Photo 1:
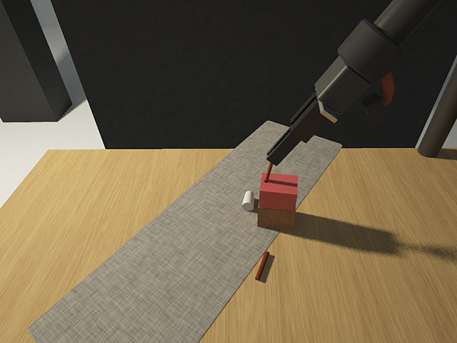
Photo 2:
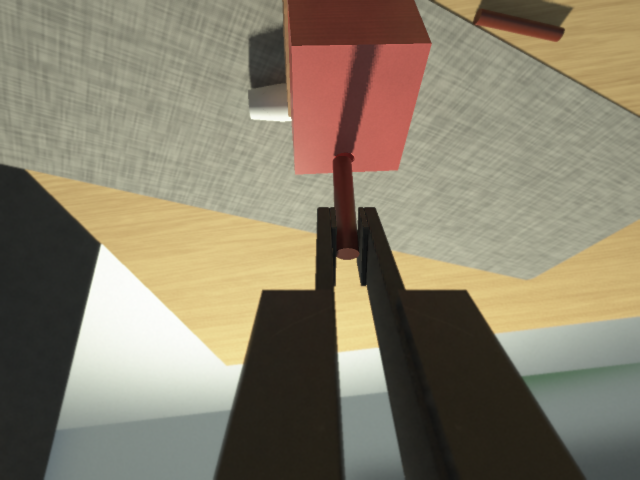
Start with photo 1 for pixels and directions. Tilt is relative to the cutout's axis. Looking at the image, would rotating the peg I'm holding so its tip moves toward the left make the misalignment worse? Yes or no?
Yes
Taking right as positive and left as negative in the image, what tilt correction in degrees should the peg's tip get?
10°
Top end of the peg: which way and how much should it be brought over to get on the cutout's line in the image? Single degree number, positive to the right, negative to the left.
-10°
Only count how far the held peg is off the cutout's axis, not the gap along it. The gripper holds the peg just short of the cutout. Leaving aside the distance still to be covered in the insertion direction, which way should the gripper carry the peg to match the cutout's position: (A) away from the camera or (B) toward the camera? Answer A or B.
B
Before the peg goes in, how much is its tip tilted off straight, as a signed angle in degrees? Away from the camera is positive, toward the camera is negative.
-5°
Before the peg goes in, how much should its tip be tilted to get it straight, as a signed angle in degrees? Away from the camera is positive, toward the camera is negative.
+5°
